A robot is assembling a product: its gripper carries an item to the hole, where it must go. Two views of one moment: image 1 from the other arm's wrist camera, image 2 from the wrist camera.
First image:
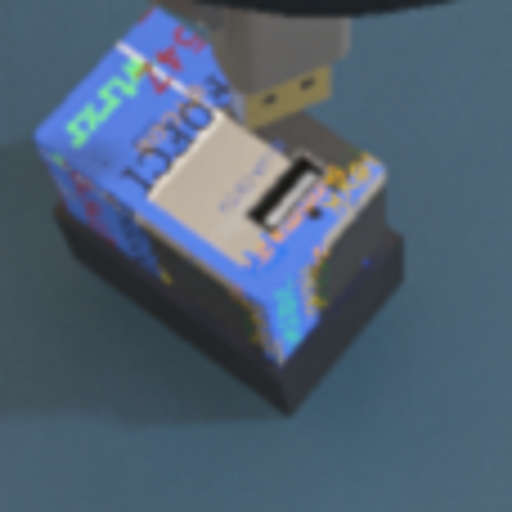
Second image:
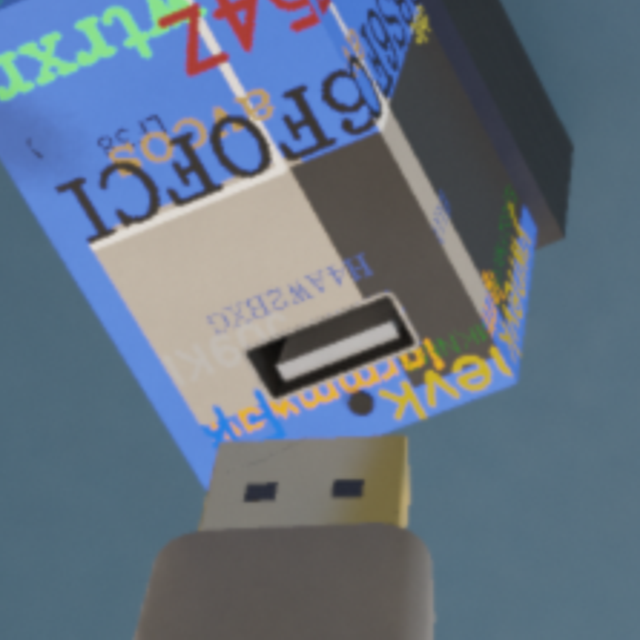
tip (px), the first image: (280, 101)
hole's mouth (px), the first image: (285, 193)
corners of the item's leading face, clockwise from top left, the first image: (230, 105), (314, 69), (330, 97), (246, 133)
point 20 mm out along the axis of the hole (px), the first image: (274, 123)
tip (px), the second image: (314, 465)
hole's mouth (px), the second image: (330, 347)
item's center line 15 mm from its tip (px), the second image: (290, 624)
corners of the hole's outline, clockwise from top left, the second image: (243, 351), (389, 293), (417, 344), (273, 400)
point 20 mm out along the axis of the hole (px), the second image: (278, 516)
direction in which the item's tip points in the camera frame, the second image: [-0.07, -0.35, 0.94]
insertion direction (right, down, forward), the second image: [0.02, -0.34, 0.94]
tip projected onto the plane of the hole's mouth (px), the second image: (359, 312)
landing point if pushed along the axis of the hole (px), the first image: (290, 168)
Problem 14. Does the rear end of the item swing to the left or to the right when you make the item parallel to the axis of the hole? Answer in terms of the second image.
left
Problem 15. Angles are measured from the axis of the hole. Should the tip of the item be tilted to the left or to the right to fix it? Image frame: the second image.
The tip should be tilted to the right.
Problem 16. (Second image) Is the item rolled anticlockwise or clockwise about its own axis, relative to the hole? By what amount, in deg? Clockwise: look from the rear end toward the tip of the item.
clockwise, 24°
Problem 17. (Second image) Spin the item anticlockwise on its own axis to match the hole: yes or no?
yes
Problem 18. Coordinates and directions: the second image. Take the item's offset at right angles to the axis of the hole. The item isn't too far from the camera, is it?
No, it isn't.
